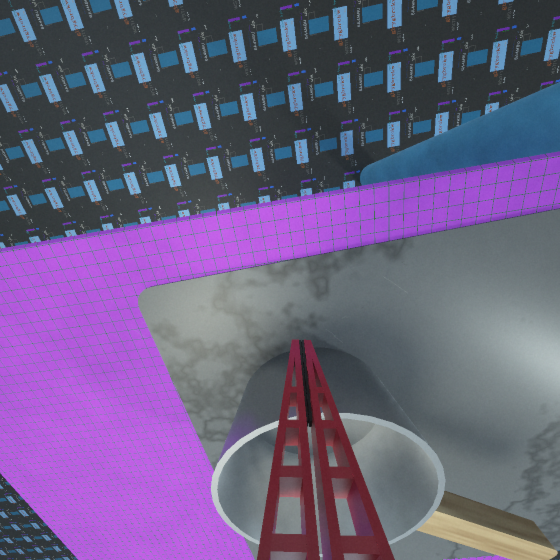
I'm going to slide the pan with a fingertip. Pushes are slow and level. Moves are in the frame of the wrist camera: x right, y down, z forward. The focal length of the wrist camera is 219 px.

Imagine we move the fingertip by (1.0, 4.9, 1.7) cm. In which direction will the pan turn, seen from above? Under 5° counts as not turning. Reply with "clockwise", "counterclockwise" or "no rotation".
no rotation

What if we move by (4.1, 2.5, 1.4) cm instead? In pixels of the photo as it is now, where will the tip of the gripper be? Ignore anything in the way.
(370, 378)

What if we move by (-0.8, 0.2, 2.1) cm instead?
(284, 335)
